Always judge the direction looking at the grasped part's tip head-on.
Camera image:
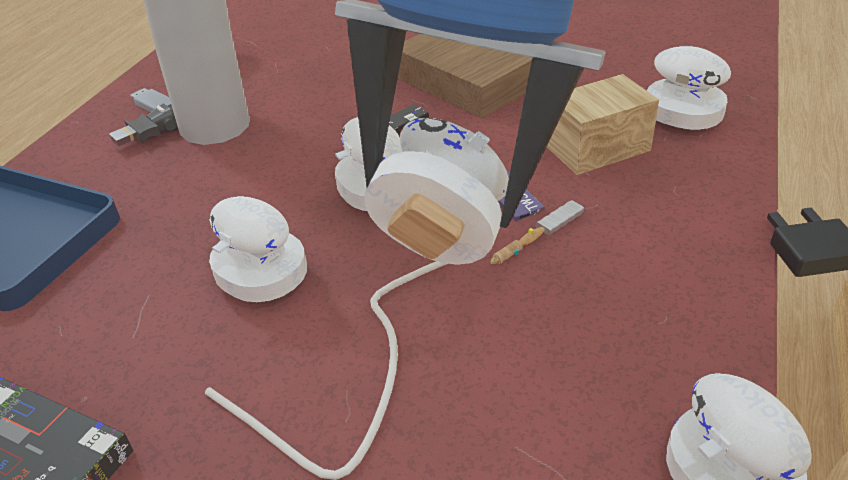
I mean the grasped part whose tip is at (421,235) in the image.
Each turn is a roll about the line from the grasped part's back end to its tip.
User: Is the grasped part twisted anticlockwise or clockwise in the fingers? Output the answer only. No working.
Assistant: Clockwise
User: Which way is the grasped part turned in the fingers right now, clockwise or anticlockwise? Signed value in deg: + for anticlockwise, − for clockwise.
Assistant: -31
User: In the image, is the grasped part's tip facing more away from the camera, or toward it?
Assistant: Toward
